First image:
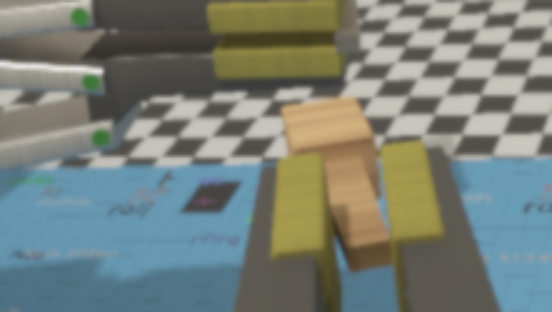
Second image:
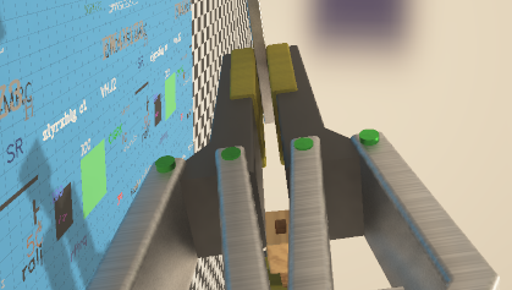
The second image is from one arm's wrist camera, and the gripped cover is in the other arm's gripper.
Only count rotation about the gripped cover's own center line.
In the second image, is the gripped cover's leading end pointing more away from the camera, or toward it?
toward
